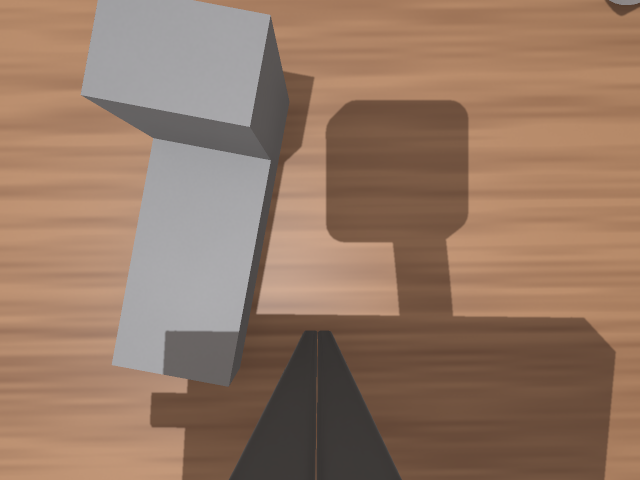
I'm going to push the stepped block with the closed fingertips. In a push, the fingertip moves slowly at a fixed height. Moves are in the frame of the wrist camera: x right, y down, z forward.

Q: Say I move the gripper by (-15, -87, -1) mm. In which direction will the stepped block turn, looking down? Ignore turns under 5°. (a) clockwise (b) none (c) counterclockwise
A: c
